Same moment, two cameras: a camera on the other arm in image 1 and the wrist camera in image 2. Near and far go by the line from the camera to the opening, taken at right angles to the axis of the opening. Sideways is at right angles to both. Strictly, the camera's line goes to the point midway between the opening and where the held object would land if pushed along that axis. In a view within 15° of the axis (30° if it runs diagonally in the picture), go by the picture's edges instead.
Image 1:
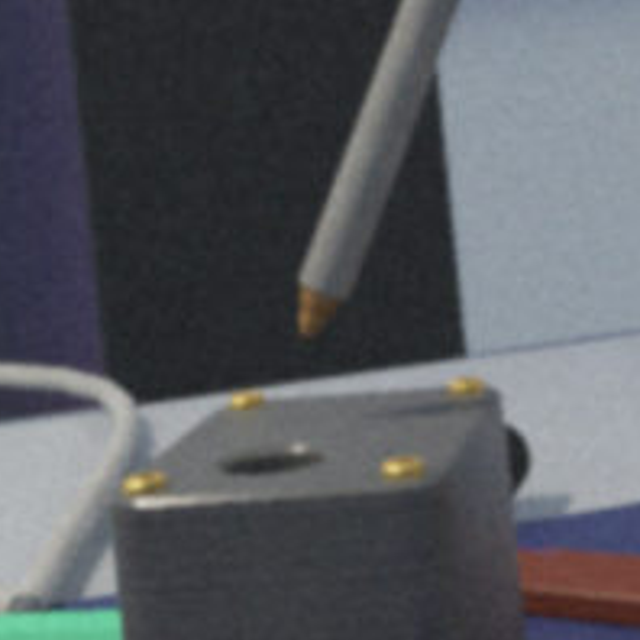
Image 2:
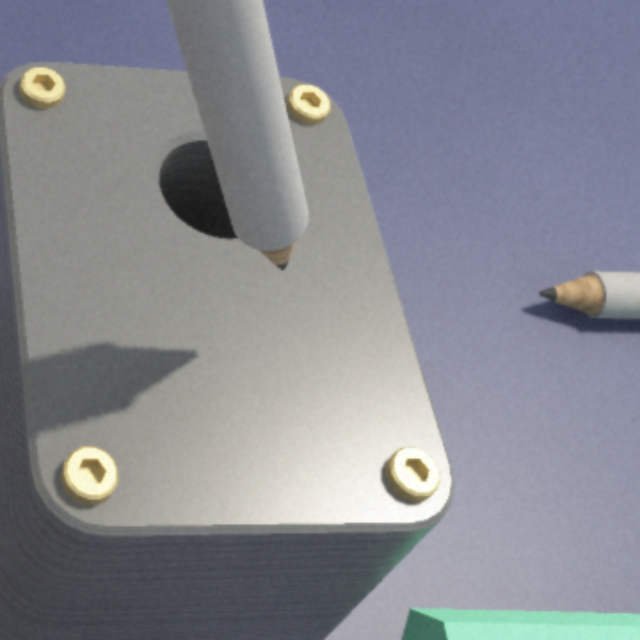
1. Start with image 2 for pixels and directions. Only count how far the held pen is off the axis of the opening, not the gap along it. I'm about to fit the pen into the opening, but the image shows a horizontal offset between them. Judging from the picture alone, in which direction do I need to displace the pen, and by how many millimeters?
Left, 10.4 mm.
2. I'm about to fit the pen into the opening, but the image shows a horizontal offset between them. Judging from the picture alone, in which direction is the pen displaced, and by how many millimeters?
Right, 10.4 mm.
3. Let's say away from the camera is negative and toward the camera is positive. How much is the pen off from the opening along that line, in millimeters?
+15.9 mm
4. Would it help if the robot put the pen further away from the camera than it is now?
Yes
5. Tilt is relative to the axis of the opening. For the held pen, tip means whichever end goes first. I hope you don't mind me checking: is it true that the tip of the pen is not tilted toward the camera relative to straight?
Yes
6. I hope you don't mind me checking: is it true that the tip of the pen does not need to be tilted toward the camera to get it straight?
No
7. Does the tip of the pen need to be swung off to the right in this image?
No.
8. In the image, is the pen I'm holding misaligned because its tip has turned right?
Yes
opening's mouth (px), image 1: (274, 459)
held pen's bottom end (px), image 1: (301, 347)
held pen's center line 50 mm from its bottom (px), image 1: (422, 27)
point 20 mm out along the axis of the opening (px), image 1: (259, 313)
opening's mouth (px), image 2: (219, 183)
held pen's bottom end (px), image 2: (282, 266)
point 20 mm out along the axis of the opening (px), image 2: (273, 74)
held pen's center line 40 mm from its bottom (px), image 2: (219, 19)
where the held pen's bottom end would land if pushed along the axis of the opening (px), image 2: (248, 324)
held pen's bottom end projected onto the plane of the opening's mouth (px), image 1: (310, 426)
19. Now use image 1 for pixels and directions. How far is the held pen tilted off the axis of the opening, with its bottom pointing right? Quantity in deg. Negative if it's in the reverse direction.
-26
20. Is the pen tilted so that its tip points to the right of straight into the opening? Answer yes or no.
no
